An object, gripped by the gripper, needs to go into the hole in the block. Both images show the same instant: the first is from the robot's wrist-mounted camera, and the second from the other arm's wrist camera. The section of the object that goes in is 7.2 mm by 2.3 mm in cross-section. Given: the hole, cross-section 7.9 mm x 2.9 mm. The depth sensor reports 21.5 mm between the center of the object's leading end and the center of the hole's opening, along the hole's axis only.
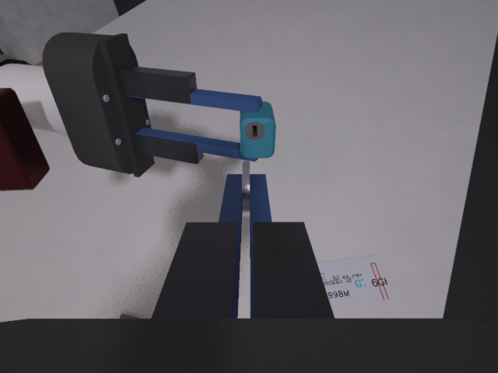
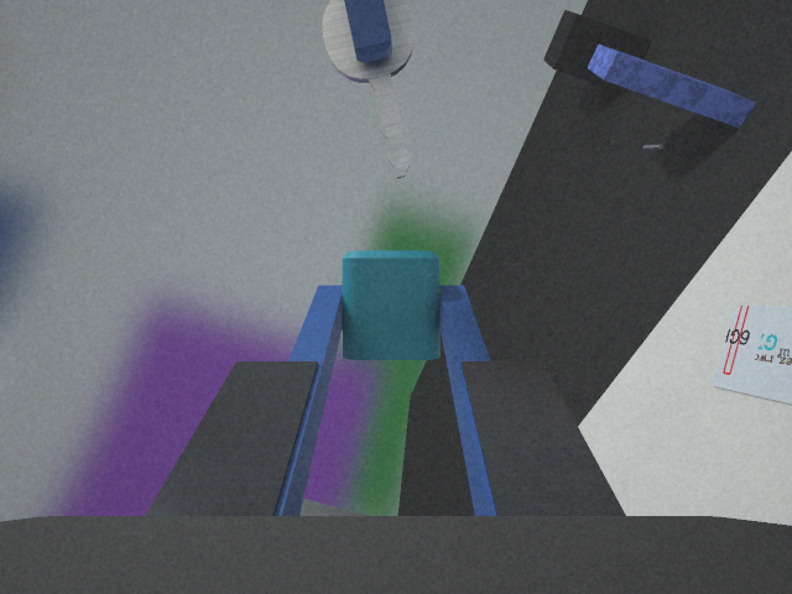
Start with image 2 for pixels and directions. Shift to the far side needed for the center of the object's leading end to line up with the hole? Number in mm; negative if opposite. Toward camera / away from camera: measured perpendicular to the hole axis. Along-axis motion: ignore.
5.6

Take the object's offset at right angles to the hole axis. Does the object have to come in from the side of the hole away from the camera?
No

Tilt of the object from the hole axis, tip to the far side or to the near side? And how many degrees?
Far side, 1°

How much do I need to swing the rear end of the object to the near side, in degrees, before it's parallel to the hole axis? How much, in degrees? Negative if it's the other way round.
-1
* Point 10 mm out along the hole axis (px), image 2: [368, 218]
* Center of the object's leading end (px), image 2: [400, 177]
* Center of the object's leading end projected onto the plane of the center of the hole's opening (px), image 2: [400, 251]
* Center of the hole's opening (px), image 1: [254, 131]
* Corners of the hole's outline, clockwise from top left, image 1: [252, 125], [257, 125], [257, 136], [252, 136]
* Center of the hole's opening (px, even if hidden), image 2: [369, 251]
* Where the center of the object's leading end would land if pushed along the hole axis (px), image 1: [246, 144]
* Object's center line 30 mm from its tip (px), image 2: [377, 74]
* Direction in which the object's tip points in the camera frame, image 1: [0.00, -0.39, 0.92]
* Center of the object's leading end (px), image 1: [246, 161]

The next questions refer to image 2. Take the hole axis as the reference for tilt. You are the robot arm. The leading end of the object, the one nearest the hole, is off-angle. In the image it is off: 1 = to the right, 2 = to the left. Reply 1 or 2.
1
